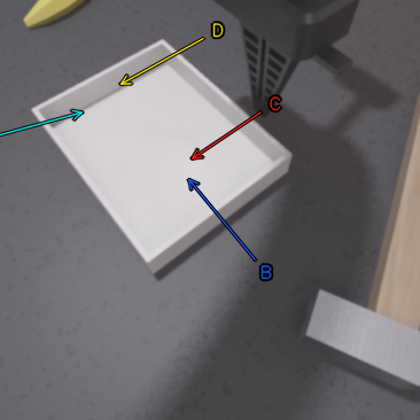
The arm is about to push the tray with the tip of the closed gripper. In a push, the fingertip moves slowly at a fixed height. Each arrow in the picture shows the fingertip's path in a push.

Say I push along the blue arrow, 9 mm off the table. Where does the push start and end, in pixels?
From (255, 260) to (188, 179)

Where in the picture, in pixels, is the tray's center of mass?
(159, 144)

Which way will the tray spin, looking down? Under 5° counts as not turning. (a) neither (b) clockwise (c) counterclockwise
a
